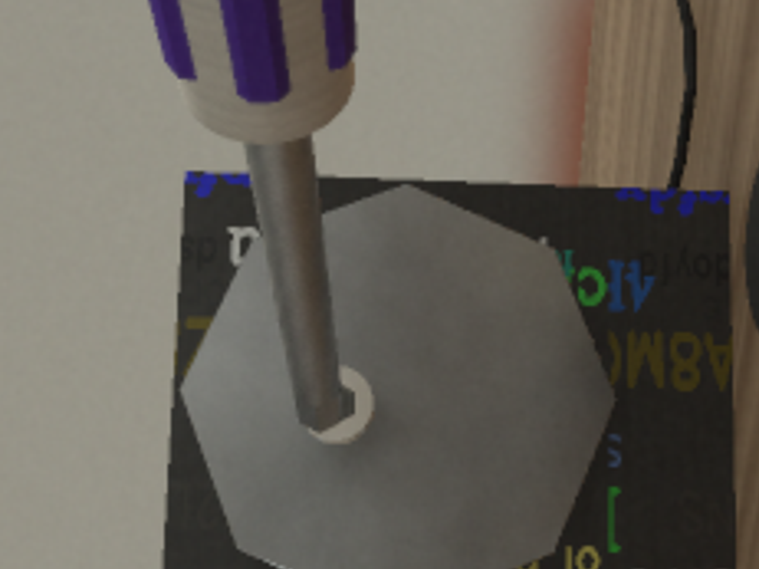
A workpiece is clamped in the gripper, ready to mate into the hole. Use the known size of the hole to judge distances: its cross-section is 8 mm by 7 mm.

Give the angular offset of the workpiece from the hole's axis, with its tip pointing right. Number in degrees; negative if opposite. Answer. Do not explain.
1
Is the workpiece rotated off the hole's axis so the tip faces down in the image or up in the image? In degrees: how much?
Down, 21 deg
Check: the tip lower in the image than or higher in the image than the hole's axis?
Lower
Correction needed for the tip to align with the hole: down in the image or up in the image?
Up
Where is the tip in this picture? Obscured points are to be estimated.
x=320, y=413
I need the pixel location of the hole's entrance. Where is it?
x=335, y=402
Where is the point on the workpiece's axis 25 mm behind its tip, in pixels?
x=308, y=335
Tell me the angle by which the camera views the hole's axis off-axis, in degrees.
7 deg
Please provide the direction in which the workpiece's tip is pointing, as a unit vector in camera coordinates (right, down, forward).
[-0.05, 0.50, 0.87]
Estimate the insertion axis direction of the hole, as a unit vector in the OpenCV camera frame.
[-0.08, 0.16, 0.98]
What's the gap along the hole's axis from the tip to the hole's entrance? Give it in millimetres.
Hard to tell when looking along the axis: about 5 to 27 mm. A side view would settle it.
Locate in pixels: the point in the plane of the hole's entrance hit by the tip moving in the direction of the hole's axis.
x=327, y=424
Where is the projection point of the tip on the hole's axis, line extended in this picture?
x=329, y=389
